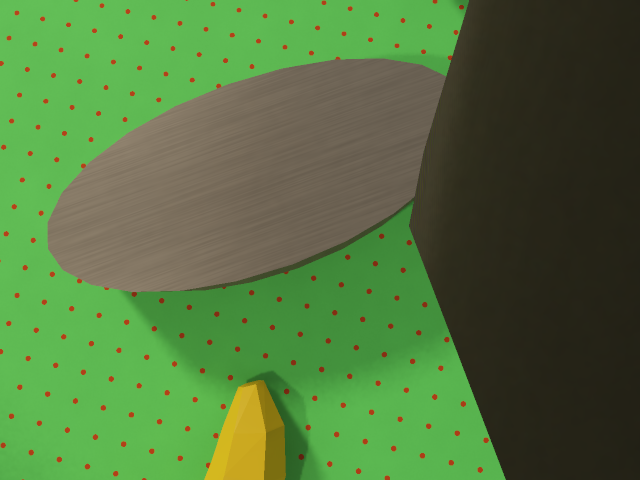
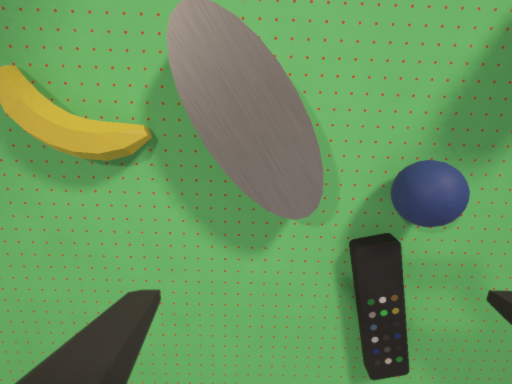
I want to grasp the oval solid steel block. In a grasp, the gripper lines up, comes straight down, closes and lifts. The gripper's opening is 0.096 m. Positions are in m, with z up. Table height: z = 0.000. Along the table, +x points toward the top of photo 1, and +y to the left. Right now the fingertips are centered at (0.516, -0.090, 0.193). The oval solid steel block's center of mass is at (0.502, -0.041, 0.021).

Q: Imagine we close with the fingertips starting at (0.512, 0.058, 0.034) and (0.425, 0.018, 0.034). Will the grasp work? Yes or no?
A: No
